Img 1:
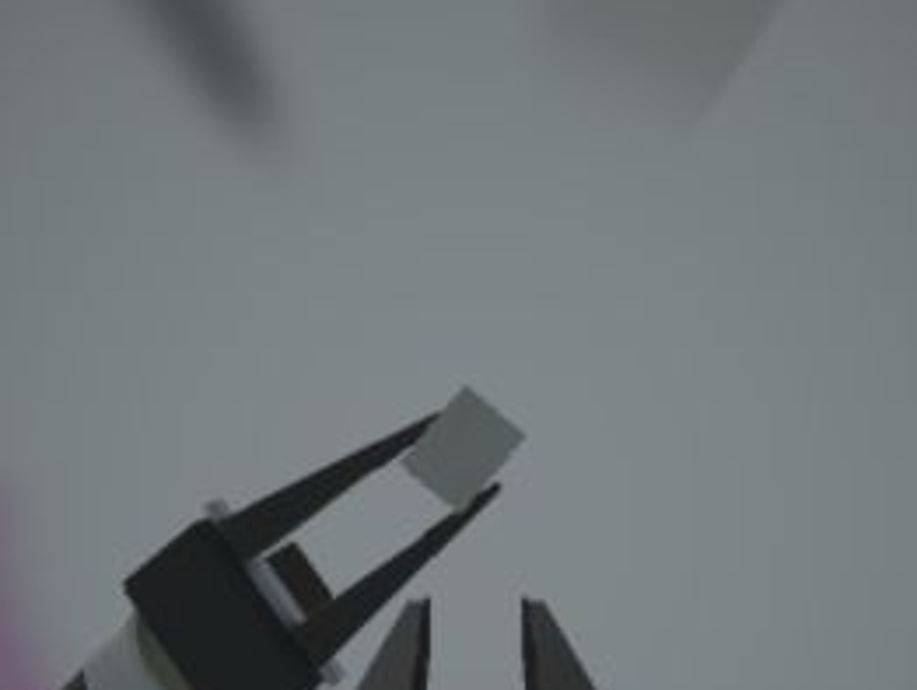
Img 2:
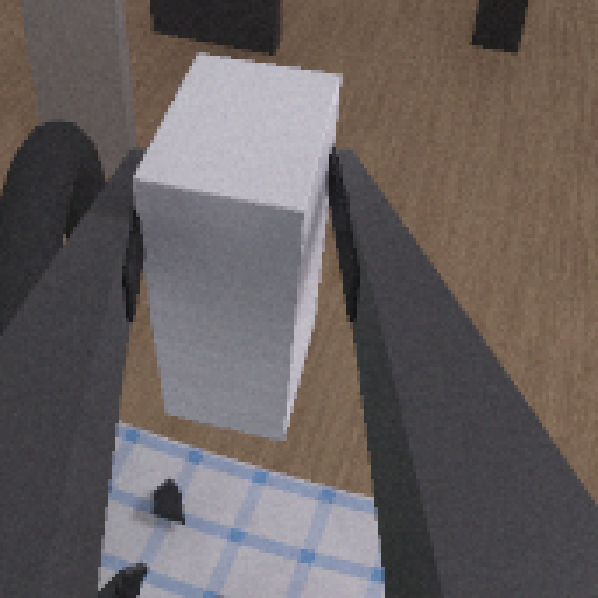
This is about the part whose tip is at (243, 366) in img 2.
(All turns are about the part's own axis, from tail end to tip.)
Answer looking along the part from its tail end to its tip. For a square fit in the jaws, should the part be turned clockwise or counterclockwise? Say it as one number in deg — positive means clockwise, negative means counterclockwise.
-15

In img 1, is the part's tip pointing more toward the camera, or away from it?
toward

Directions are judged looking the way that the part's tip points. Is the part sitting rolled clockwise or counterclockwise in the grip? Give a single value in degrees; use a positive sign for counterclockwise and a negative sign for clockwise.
-15

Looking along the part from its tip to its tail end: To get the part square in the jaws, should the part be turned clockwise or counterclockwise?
clockwise
